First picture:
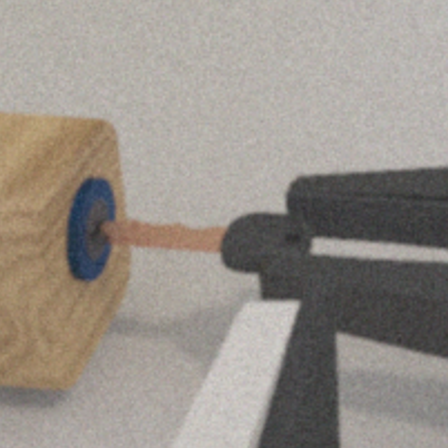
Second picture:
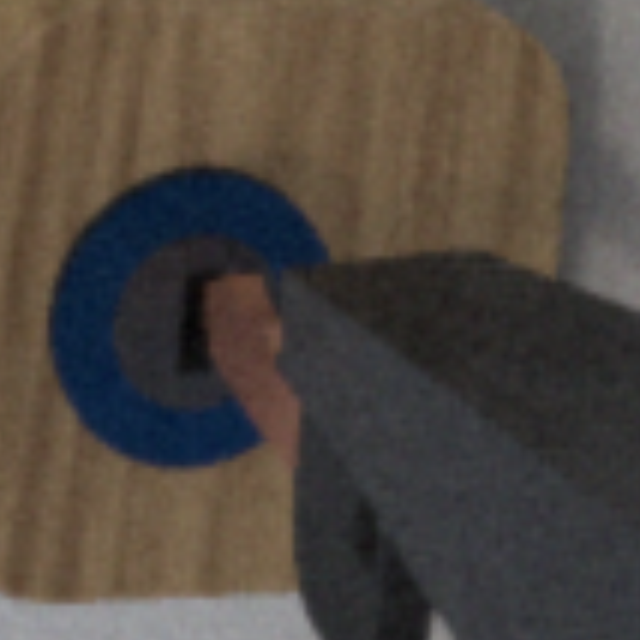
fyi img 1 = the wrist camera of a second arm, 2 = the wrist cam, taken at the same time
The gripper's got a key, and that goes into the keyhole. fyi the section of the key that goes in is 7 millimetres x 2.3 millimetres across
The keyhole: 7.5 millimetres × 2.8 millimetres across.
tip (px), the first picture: [102, 230]
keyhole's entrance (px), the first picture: [97, 229]
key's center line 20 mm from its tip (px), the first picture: [194, 237]
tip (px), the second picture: [221, 294]
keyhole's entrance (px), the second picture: [199, 322]
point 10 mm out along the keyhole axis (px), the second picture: [232, 371]
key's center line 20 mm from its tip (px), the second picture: [294, 396]
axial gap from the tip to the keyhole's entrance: 0.2 mm
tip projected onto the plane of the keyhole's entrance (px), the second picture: [221, 294]
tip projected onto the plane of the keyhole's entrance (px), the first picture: [101, 230]
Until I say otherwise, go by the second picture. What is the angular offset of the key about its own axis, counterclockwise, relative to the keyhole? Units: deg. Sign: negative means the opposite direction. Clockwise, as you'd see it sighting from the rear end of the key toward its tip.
0
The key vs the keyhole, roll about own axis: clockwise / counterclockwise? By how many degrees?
0°
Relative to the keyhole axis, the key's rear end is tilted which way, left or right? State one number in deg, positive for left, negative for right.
0
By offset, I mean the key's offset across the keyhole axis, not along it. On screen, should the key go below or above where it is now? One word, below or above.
below
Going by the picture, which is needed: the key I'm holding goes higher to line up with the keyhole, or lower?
lower
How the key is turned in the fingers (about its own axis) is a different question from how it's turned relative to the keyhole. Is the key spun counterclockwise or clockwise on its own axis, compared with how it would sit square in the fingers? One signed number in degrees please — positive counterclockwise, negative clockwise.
-6
